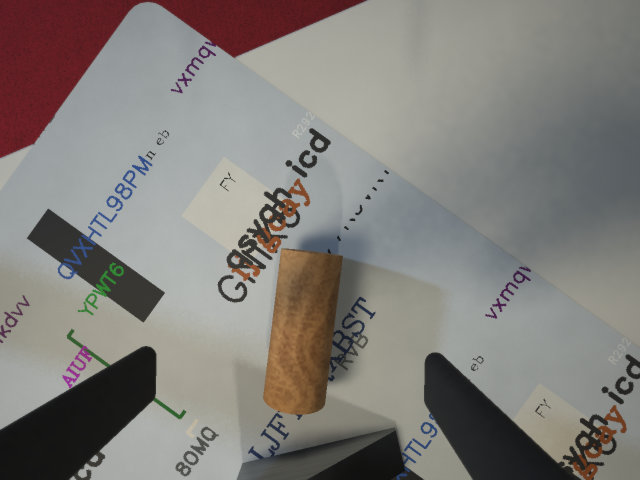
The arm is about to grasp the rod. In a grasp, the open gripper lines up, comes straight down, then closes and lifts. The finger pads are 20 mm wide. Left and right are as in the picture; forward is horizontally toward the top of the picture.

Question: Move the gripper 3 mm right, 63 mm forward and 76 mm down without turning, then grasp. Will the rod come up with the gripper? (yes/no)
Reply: no

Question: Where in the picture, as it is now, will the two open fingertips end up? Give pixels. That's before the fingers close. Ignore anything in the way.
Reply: (226, 213) and (388, 216)

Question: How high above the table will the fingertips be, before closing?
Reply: 7 mm
